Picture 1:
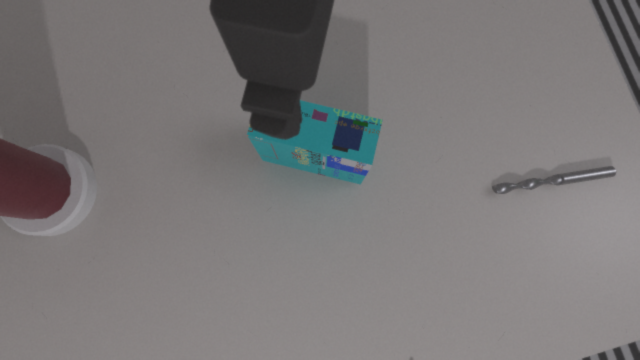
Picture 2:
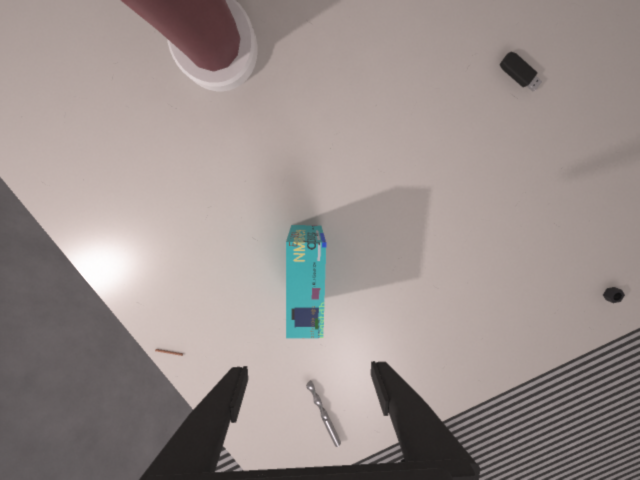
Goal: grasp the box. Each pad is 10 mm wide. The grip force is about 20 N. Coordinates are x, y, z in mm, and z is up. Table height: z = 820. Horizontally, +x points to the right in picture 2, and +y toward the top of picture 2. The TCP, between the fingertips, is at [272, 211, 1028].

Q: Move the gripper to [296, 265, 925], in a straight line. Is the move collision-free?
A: Yes.

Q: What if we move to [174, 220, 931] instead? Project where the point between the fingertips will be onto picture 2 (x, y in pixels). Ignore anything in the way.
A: [200, 290]

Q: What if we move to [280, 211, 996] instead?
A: [320, 337]

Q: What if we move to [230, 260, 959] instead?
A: [254, 257]

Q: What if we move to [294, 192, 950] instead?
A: [333, 326]
